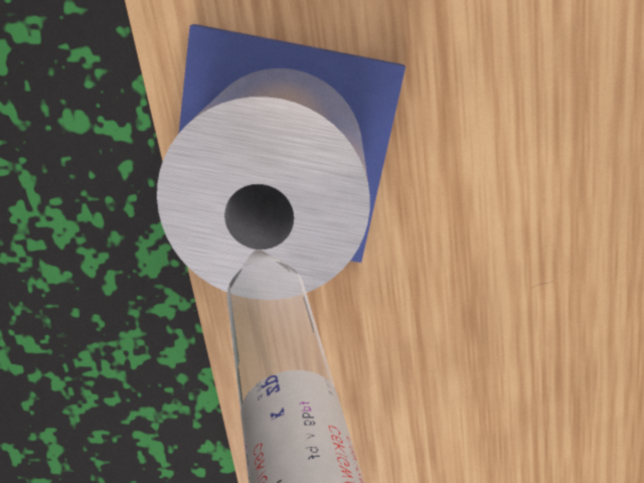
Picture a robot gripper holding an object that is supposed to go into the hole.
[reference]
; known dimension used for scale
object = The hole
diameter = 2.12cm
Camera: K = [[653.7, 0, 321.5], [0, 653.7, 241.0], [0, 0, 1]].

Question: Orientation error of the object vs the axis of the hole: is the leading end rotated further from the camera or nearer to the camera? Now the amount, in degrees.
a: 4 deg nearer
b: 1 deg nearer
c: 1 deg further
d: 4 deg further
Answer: a
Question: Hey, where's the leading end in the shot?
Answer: (258, 257)
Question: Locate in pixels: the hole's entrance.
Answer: (259, 217)
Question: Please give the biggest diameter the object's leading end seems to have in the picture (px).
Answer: 18 px
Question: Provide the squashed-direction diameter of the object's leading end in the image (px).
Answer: 15 px
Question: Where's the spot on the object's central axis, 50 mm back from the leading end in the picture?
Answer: (285, 387)
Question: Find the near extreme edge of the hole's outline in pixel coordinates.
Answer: (269, 185)
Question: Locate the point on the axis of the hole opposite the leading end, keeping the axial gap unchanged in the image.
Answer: (247, 253)
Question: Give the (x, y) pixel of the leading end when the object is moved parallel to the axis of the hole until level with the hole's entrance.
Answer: (268, 221)
